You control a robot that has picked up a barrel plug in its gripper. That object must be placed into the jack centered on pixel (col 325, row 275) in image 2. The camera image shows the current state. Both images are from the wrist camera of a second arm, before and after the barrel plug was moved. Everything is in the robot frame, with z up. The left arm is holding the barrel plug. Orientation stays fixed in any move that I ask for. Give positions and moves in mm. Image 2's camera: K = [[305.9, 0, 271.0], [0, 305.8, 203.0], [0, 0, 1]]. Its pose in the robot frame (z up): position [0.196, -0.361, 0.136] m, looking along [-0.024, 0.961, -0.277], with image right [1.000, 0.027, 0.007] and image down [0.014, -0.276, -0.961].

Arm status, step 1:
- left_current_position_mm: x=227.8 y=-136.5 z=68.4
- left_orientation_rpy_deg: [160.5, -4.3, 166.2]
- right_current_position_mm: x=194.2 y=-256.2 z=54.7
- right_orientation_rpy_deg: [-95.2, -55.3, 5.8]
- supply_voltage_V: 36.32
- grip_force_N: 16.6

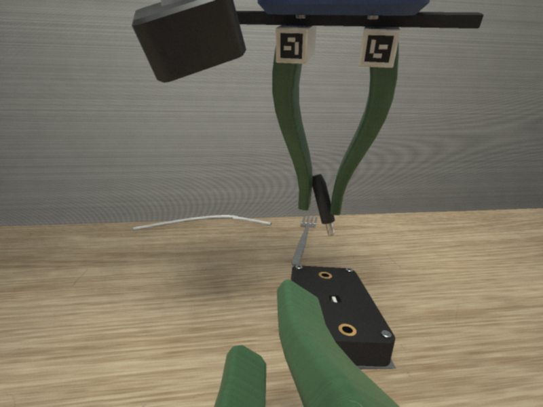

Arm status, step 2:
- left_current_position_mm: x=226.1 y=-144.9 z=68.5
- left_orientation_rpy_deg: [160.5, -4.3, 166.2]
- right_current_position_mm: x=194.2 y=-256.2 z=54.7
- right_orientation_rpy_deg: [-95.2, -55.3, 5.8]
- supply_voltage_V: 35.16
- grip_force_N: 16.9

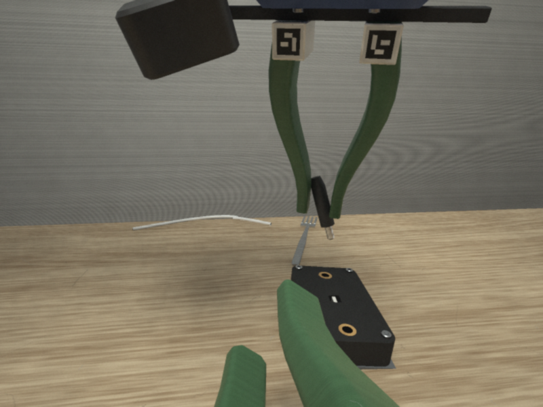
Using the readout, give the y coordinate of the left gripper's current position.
-144.9 mm
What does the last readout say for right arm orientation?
[-95.2, -55.3, 5.8]
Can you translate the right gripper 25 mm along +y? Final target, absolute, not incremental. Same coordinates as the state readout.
x=194.2 y=-231.2 z=54.7
